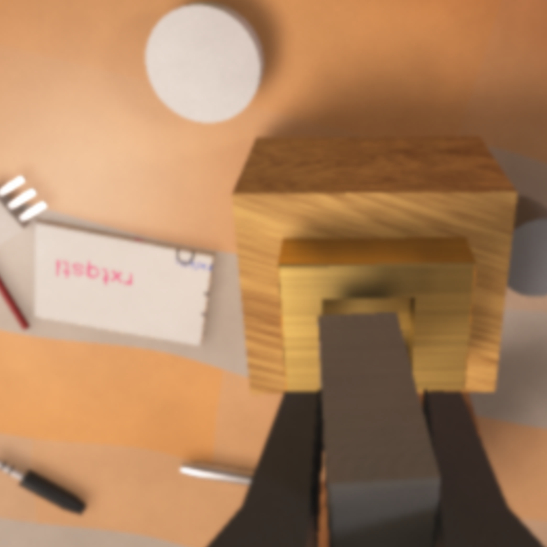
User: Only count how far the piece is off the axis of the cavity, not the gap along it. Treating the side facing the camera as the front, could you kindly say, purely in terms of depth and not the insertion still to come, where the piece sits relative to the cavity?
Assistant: In front of it
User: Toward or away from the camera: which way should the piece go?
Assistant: Away from the camera
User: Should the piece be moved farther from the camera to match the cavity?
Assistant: Yes
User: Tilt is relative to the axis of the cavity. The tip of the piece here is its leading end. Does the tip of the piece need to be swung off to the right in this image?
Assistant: Yes.
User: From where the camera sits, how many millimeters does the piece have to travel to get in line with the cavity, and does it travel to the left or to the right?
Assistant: 3 mm, to the right
